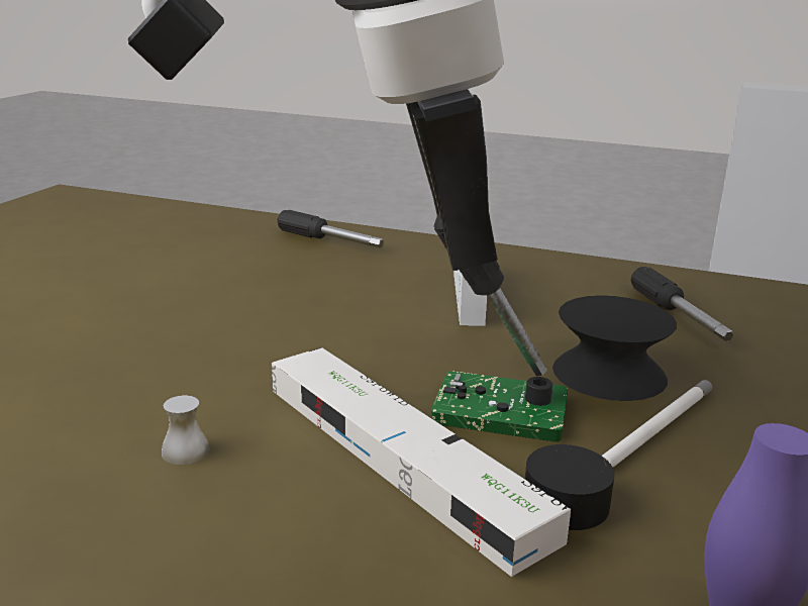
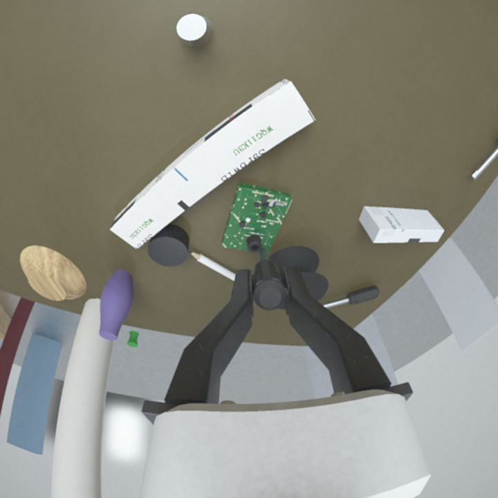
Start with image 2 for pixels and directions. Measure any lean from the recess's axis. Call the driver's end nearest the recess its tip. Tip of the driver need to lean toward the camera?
Yes

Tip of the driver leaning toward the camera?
No

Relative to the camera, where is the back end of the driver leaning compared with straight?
Toward the camera

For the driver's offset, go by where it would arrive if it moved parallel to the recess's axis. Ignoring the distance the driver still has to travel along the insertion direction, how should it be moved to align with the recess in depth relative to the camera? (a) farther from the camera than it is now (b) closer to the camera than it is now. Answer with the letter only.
b

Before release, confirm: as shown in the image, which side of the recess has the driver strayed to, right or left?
Right

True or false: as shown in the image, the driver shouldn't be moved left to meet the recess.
False

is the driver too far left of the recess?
no
